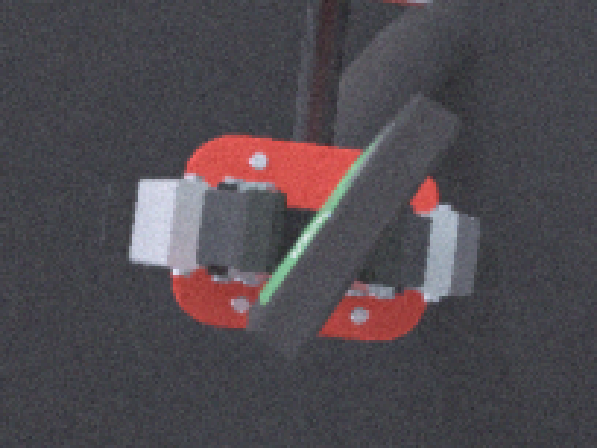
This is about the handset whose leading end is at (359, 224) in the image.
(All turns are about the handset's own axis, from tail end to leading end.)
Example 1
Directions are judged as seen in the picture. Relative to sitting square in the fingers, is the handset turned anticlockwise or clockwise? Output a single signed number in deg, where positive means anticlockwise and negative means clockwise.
-27
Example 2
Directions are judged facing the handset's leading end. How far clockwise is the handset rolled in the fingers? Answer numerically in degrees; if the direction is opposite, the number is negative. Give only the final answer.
27
